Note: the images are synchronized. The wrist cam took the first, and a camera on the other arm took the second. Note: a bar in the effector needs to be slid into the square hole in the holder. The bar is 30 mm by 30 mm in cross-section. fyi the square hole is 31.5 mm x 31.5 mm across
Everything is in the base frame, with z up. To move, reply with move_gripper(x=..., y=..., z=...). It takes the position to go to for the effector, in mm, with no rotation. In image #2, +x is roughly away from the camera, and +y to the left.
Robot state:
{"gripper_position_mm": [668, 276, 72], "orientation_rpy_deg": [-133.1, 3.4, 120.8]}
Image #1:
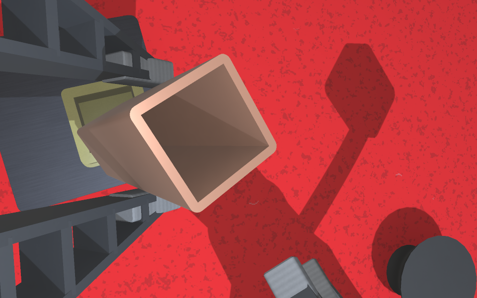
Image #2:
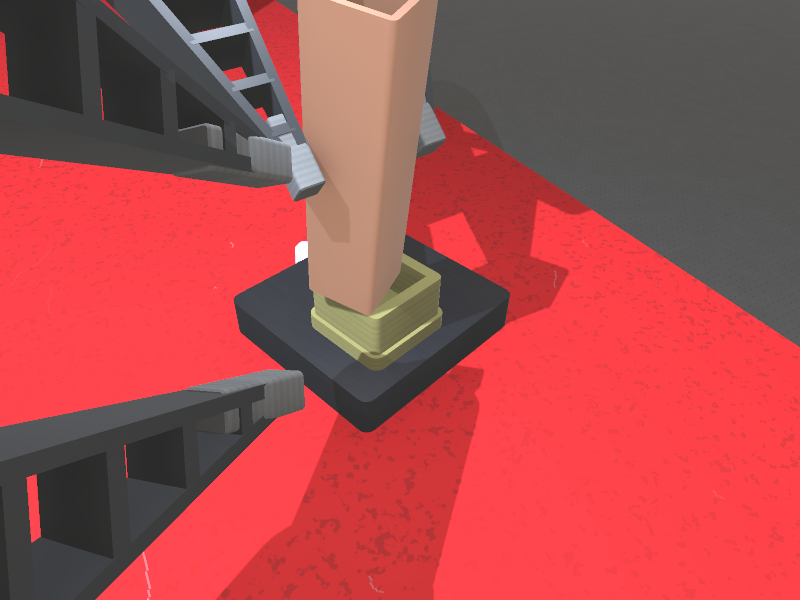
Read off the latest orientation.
[-133.1, 3.4, 120.8]
